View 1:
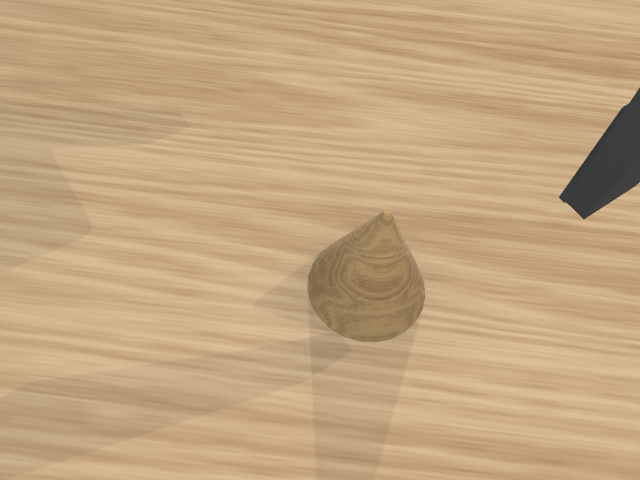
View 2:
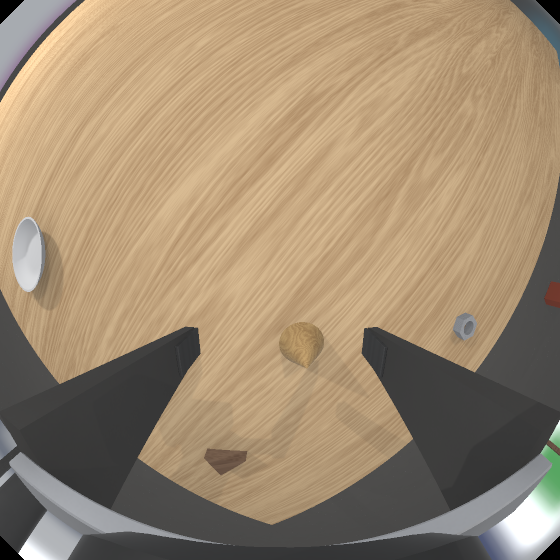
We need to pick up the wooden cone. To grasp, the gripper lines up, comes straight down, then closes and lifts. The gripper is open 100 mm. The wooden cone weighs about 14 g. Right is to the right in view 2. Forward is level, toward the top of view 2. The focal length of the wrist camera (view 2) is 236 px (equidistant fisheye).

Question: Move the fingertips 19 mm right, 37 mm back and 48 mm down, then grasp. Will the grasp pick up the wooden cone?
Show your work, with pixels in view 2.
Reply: Open fingertips: [243, 361] and [360, 358]
Their height above the table: 27 mm
Way in: clear.
The fingers overlap it by 20 mm from their tips.
Width at the pads: 18 mm
Once gripped, the pads press on it about 25° from head-on.
Weight: about 14 g
Center of mass: [302, 348], 3 mm horizontally from the middle of where it's gripped
The pads can hold that.
Answer: Yes

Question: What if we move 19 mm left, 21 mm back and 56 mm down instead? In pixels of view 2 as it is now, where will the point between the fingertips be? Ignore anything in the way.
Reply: [258, 340]

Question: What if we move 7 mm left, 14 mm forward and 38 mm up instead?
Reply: [263, 347]

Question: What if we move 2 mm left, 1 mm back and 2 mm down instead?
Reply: [278, 344]

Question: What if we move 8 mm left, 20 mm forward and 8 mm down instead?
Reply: [267, 308]
